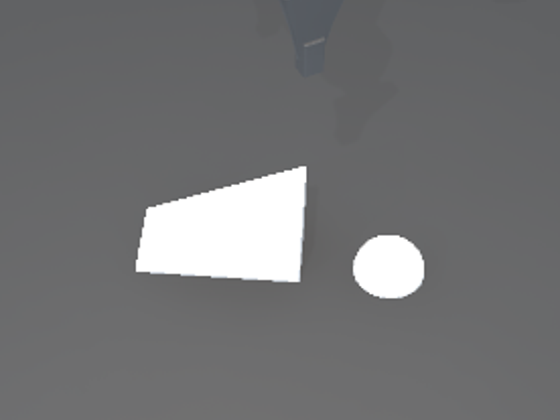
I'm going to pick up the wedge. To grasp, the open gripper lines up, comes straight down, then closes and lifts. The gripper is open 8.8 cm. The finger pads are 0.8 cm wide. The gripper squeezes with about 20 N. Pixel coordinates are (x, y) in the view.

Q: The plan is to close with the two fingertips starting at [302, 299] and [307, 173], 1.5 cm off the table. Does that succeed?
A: Yes.
